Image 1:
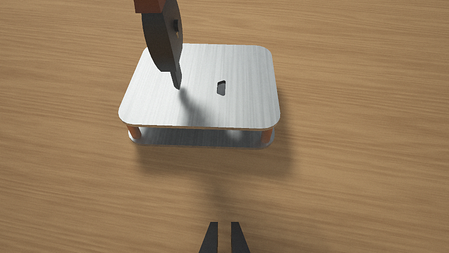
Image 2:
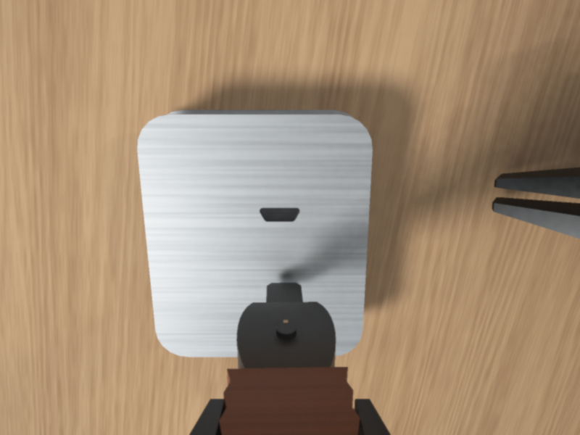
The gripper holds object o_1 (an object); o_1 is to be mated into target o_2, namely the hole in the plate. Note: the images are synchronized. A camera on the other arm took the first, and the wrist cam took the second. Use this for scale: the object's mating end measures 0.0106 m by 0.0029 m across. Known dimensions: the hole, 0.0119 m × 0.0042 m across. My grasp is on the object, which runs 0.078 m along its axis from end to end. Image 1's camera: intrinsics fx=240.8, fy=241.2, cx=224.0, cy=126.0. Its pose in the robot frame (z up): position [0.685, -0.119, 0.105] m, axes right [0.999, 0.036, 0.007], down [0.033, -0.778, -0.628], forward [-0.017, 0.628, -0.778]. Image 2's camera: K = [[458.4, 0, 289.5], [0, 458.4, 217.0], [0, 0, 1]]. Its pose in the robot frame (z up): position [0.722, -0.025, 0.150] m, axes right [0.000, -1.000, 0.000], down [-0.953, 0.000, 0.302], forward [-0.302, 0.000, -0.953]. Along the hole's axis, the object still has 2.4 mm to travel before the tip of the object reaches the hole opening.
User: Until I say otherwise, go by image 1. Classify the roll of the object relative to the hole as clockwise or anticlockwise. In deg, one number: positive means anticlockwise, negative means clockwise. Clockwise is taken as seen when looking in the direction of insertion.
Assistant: 0
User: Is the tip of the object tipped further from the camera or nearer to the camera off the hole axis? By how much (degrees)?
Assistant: Further, 1°
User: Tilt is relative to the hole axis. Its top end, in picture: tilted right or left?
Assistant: left
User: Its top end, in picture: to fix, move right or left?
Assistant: right
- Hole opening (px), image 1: (221, 87)
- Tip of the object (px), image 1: (178, 84)
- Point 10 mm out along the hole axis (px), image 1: (221, 72)
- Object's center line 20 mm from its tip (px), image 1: (170, 52)
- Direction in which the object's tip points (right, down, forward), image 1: [0.03, 0.60, 0.80]
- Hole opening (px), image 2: (279, 214)
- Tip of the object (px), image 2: (283, 285)
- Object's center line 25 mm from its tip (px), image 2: (285, 331)
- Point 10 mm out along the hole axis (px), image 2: (278, 225)
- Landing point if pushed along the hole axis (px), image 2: (283, 282)
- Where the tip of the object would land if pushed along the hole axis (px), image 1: (179, 88)
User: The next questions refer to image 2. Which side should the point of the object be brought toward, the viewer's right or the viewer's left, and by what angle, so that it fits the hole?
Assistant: The viewer's right, 2°
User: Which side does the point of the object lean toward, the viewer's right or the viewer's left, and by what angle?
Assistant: The viewer's left, 2°
